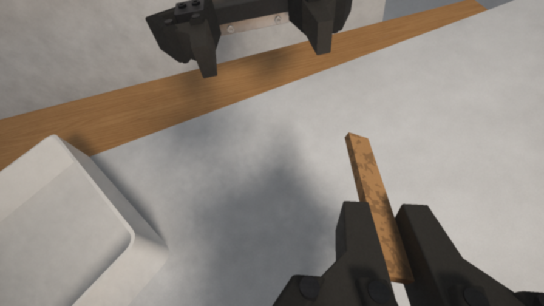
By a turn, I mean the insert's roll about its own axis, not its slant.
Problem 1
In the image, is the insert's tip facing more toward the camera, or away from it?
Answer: Away
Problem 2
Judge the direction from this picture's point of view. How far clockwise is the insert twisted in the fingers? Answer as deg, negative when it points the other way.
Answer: +20.7
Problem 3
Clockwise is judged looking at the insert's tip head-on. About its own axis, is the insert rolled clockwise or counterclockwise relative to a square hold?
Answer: Counterclockwise
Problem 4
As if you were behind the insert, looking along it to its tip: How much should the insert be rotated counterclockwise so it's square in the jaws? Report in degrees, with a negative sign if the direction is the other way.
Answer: +20.7
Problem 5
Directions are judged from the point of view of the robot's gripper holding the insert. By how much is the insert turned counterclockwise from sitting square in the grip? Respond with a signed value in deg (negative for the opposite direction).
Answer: -20.7
